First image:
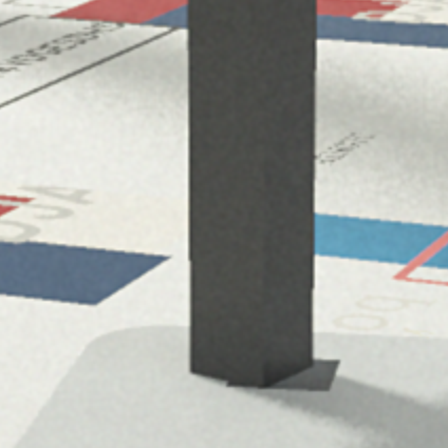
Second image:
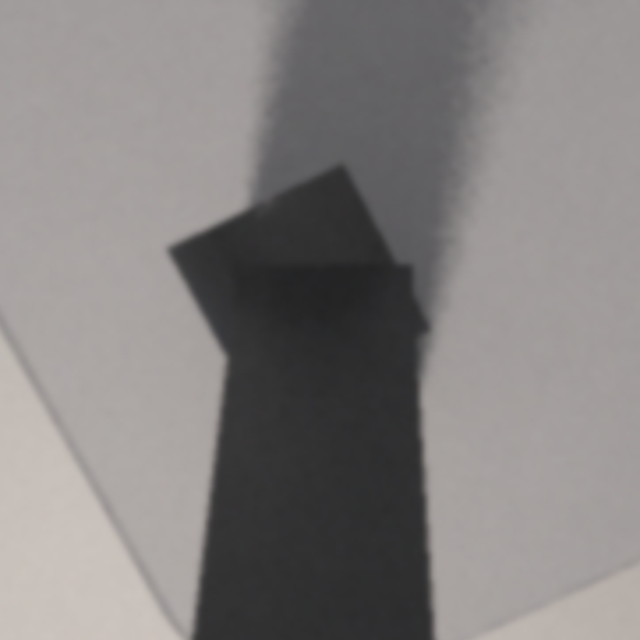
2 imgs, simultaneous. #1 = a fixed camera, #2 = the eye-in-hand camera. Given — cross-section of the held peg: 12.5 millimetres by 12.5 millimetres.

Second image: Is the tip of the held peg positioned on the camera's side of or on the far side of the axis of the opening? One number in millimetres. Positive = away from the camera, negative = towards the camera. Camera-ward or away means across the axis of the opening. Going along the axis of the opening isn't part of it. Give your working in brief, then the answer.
The second image: tip at (326, 346), opening at (299, 289)
The first image: tip at (251, 369), opening at (284, 373)
Let g be the gap along the axis, d the offset away from the second image's camera, and s the offset to the right in the second image
s ≈ 2.1 mm
In the second image it looks 4.0 mm out along the axis: 0.34 g + 0.94 d - 0.01 s = 4.0
In the first image it looks 0.4 mm out along the axis: 0.95 g + 0.19 d - 0.25 s = 0.4
Solving: g = 0.1 mm, d = 4.2 mm
=> 4.2
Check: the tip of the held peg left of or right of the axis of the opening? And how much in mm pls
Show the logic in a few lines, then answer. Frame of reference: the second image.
Tip at (326, 346), opening at (299, 289)
Gap along the axis ≈ 0.2 mm
Pushed straight in, it lands at (326, 345)
Its miss has a component of 28.6 px right
Scale that way ≈ 13.9 px/mm
Offset = 28.6 / 13.9 = 2.1 mm
=> Right, 2.1 mm
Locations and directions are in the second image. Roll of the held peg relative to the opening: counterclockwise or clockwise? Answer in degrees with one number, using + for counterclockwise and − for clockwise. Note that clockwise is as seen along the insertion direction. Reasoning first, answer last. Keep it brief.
Across its tip, its midline runs from (239, 347) to (412, 345)
Matched to the opening, that would run from (248, 383) to (403, 309)
So it's rolled about 26° clockwise
=> -26
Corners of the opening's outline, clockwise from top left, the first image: (241, 355), (341, 360), (329, 391), (226, 386)
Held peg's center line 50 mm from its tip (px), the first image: (252, 18)
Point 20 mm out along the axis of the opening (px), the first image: (285, 235)
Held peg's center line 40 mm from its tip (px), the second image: (319, 590)
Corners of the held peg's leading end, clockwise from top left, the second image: (237, 265), (412, 263), (413, 426), (240, 427)
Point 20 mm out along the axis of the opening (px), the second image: (294, 393)
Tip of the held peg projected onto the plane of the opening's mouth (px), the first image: (251, 370)
